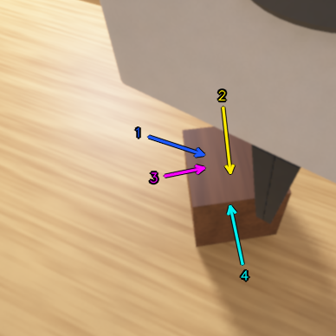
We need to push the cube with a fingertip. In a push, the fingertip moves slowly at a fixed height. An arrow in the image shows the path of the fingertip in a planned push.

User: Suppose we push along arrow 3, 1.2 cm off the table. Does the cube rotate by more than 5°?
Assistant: Yes
